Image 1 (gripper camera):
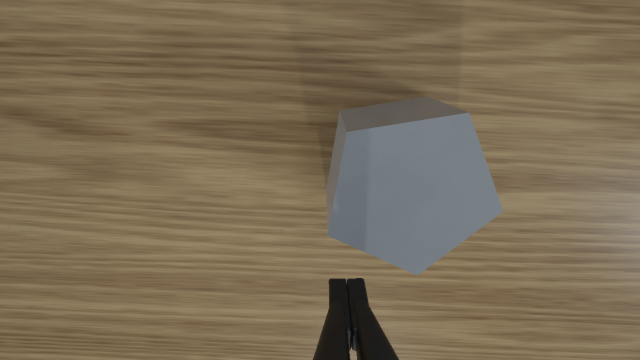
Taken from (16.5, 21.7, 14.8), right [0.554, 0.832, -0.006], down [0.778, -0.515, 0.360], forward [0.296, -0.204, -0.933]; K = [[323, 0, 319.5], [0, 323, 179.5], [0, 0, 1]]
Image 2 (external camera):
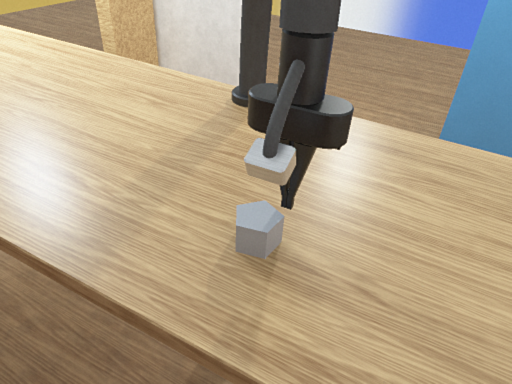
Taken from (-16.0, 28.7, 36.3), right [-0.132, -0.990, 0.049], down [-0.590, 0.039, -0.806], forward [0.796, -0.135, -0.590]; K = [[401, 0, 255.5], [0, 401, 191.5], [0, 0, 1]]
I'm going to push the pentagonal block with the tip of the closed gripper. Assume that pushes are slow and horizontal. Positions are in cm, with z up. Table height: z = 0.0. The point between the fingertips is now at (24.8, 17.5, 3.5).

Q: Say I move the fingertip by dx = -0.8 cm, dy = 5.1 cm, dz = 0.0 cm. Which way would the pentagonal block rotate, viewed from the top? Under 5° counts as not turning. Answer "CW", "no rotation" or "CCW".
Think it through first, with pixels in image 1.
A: The push goes from (346, 287) to (446, 216).
In image 1, it goes mostly right.
The center of mass is at (398, 176). Projected to the push's height, it's at (406, 188).
The push's line passes below the center of mass.
Pushing right, below the center of mass, turns it counterclockwise.
Answer: CCW
